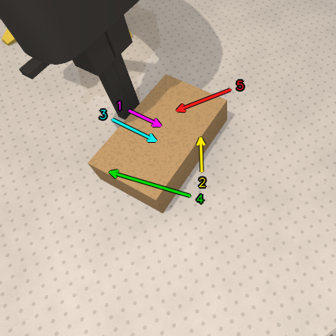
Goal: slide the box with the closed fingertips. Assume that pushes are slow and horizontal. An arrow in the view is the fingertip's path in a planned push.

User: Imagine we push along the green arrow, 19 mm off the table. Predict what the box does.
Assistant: It slides, and turns clockwise by about 40° (seen from above).
